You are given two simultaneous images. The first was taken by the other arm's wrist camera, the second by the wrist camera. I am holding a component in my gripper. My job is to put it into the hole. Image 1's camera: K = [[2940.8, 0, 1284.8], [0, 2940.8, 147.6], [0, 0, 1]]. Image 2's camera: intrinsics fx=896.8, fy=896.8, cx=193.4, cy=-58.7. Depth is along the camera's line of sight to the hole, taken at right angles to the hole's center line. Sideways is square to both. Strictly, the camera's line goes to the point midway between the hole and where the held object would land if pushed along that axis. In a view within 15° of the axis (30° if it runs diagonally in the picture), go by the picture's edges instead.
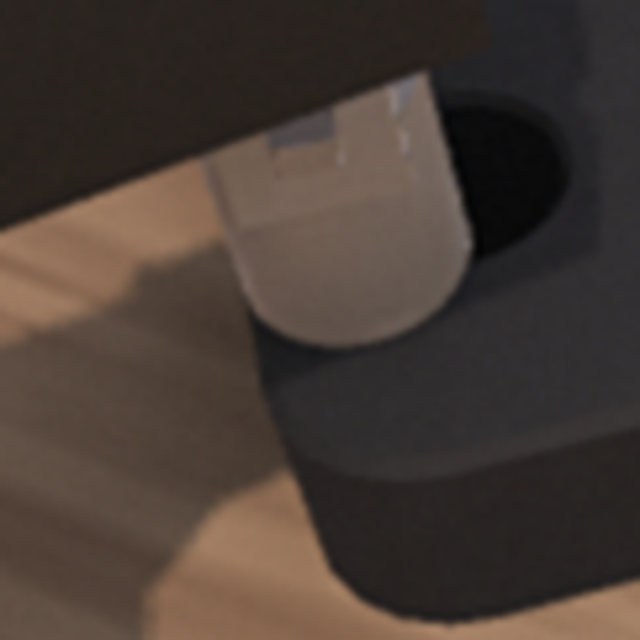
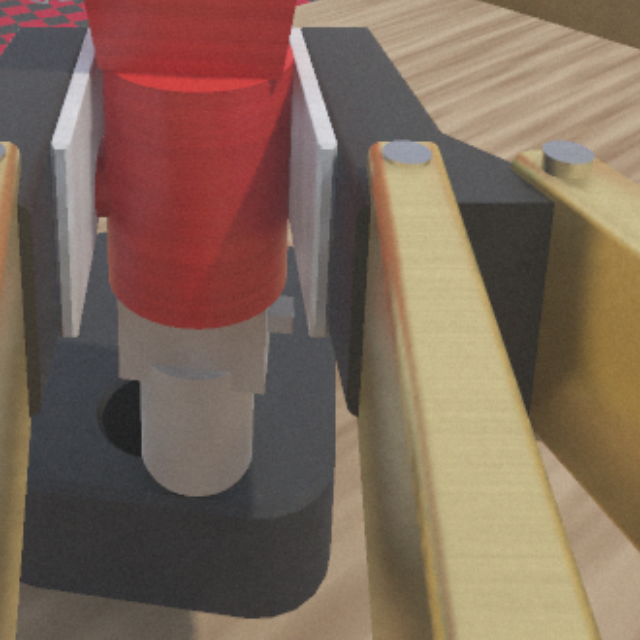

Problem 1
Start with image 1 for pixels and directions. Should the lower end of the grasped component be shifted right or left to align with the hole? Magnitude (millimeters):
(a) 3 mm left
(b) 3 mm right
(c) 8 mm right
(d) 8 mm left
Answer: c
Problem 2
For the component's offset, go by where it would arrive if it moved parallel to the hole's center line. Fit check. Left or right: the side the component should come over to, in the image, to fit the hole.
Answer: Right
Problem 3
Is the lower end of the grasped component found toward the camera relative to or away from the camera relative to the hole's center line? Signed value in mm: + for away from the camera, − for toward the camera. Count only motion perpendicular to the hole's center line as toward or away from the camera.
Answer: -7
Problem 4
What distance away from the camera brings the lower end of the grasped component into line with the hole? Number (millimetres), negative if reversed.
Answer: 7
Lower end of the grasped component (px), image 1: (359, 265)
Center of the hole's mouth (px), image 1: (449, 177)
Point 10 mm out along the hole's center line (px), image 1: (423, 85)
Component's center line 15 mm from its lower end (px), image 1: (314, 125)
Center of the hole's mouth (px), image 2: (156, 409)
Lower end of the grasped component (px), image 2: (197, 451)
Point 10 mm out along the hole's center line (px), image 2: (156, 356)
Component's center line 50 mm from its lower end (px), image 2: (197, 143)
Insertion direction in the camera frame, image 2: [0.00, 0.96, 0.26]
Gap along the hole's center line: 1 mm
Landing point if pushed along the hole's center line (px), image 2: (197, 454)
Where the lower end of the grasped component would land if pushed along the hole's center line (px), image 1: (361, 271)
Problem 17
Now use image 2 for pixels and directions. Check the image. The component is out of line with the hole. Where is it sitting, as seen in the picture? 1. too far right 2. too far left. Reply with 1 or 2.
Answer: 1
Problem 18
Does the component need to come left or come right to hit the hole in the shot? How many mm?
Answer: Left, 6 mm
